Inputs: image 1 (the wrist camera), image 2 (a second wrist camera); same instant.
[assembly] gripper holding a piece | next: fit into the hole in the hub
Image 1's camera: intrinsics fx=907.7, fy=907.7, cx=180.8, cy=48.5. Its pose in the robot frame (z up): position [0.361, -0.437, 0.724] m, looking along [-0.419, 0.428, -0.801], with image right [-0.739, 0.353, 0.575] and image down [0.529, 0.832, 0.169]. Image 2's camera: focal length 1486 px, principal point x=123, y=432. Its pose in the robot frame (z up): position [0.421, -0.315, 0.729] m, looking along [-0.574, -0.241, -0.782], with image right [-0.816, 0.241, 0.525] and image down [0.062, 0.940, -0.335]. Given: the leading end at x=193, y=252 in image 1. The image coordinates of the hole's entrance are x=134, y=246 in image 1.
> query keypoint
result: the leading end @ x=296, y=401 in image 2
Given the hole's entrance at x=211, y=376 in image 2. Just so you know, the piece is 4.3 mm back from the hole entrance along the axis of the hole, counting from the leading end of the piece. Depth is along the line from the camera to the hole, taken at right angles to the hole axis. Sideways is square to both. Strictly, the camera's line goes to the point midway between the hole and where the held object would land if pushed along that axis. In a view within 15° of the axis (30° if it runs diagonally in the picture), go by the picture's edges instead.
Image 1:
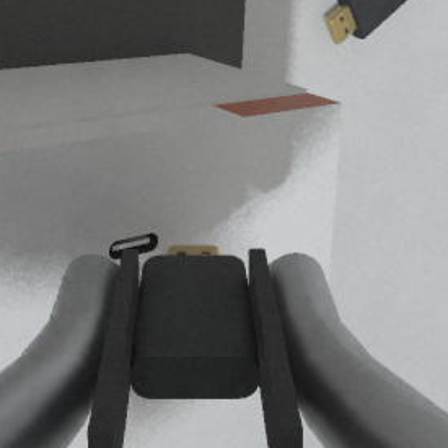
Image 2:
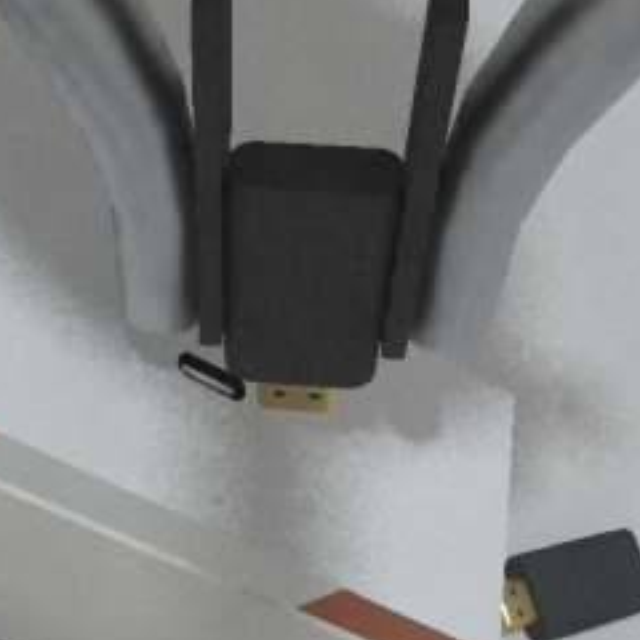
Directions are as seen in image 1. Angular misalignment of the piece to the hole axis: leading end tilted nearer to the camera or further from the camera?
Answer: further
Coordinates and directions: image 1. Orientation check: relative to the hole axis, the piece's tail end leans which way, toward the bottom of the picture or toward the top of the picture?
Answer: down
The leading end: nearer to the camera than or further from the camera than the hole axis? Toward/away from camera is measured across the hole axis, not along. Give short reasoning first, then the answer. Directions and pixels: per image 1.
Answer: Image 1: leading end at x=193, y=252, hole at x=134, y=246
Image 2: leading end at x=296, y=401, hole at x=211, y=376
Let g be the gap along the axis, d the offset away from image 1's camera, and s the offset downward in image 1
s ≈ -3.9 mm
In image 1 it looks 8.2 mm out along the axis: 0.63 g + 0.77 d + 0.02 s = 8.2
In image 2 it looks 7.0 mm across the axis (down is positive): 1.0 d + 0.05 s = 7.0
Solving: g = 4.3 mm, d = 7.2 mm
Answer: further
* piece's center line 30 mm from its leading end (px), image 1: x=194, y=348
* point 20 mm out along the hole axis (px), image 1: x=213, y=297
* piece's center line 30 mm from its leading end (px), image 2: x=311, y=219
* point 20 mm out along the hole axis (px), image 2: x=333, y=299
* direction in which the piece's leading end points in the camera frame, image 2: [0.06, 0.51, 0.86]
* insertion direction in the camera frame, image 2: [-0.53, 0.34, 0.78]
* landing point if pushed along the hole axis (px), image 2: x=271, y=416
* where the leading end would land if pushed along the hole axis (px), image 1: x=177, y=242
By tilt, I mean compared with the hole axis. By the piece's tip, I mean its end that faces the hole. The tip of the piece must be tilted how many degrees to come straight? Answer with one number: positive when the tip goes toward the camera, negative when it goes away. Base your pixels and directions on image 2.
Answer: +25°
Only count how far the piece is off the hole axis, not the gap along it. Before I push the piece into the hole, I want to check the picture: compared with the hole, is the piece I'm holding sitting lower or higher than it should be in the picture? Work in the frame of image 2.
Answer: lower
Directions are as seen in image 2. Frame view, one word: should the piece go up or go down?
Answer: up
